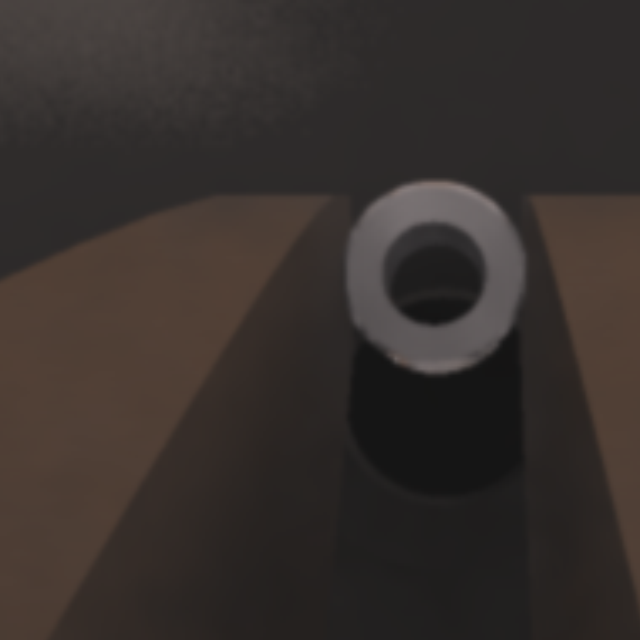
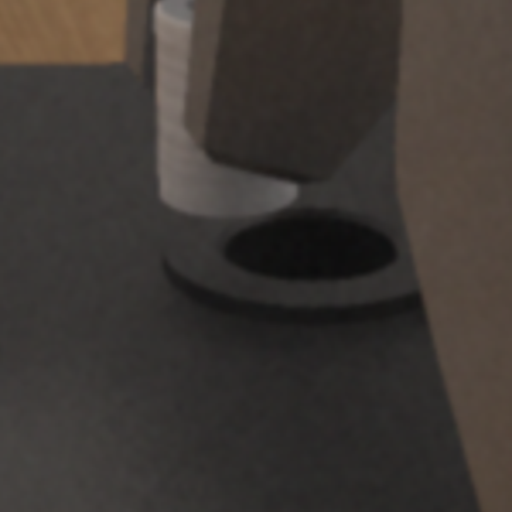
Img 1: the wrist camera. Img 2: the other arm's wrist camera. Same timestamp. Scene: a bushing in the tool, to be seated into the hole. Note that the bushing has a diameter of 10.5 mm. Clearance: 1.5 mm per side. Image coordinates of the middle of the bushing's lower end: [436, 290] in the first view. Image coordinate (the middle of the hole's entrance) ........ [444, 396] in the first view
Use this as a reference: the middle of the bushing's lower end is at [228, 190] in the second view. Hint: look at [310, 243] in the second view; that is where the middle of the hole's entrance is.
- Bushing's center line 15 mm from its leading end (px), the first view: [434, 273]
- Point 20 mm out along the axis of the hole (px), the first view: [440, 395]
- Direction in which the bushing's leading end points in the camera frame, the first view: [-0.01, 0.07, 1.00]
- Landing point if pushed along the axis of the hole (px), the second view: [229, 257]
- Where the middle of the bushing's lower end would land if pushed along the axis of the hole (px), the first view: [438, 295]
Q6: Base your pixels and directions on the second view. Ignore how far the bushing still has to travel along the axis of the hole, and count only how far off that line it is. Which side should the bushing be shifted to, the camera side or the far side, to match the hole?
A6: The far side, 2.7 mm.
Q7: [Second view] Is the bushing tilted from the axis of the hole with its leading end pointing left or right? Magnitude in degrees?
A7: Right, 0.3°
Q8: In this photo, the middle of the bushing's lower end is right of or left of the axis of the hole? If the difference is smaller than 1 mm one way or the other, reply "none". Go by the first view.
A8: none
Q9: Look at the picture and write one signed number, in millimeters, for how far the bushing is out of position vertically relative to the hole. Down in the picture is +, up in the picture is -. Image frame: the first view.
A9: -6.8 mm
